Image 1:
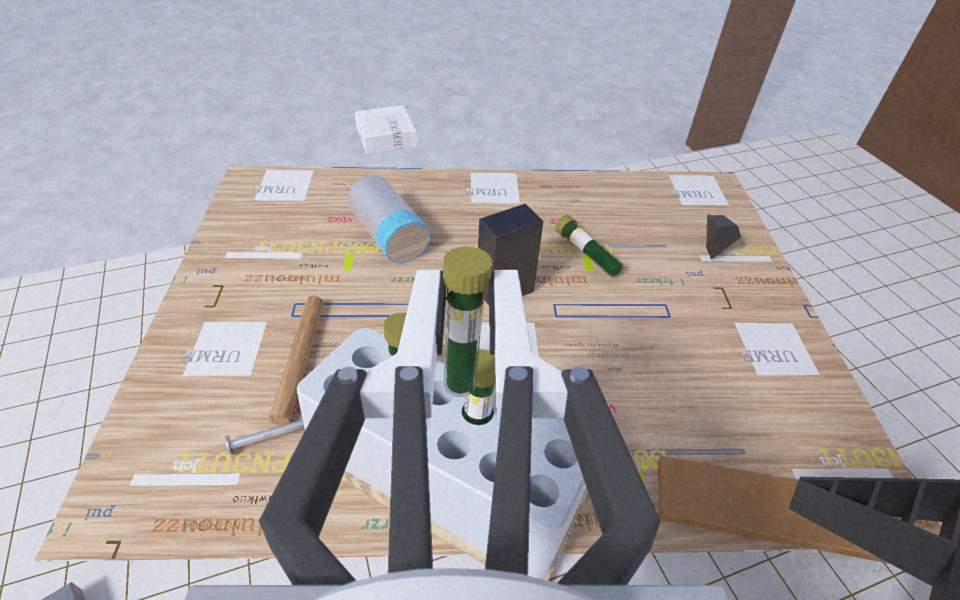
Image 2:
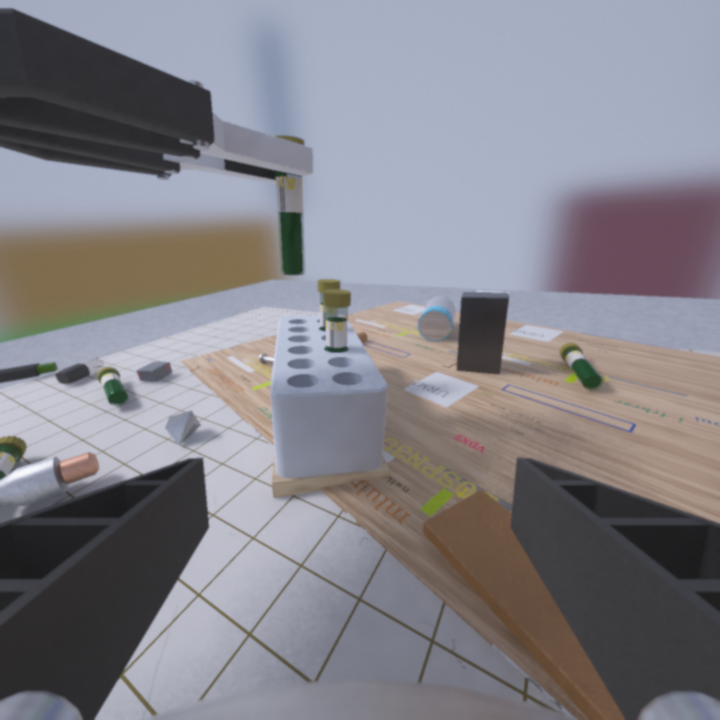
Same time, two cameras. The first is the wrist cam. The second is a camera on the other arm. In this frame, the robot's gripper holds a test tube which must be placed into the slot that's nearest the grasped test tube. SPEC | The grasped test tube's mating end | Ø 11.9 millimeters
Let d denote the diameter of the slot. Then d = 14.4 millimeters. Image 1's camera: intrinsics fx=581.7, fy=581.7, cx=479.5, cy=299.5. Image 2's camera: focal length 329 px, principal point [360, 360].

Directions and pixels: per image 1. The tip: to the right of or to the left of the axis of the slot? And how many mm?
right, 0.3 mm

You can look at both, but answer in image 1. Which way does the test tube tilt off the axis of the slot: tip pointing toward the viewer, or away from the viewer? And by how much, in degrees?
0°

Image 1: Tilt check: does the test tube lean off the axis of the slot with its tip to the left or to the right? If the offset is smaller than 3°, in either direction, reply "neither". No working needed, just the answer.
neither

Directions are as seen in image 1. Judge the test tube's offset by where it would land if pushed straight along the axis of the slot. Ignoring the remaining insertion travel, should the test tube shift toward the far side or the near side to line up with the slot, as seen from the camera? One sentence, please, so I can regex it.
It should shift toward the far side.

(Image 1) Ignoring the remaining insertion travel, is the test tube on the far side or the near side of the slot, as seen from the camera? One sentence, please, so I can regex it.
It is on the near side.

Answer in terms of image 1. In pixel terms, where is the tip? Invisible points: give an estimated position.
[459, 385]

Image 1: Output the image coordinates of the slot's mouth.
[454, 444]

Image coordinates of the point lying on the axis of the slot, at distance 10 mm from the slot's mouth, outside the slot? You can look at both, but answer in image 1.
[455, 430]

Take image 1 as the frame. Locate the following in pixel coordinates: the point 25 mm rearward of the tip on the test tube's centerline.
[462, 337]

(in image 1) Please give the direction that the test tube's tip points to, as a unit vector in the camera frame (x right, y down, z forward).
[-0.07, 0.75, 0.66]

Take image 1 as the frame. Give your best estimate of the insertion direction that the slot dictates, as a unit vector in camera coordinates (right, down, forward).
[-0.08, 0.75, 0.66]

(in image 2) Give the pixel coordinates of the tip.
[293, 274]

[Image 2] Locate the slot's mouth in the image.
[300, 349]

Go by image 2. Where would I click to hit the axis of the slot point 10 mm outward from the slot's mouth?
[300, 332]

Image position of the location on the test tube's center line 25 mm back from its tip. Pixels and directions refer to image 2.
[290, 220]

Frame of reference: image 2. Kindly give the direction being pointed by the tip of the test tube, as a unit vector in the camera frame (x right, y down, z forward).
[-0.03, 0.93, 0.36]

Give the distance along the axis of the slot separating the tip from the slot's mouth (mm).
41.4 mm

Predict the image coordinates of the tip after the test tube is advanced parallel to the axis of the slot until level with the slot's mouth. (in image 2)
[296, 351]

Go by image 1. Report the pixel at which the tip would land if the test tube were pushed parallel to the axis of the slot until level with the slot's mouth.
[454, 450]
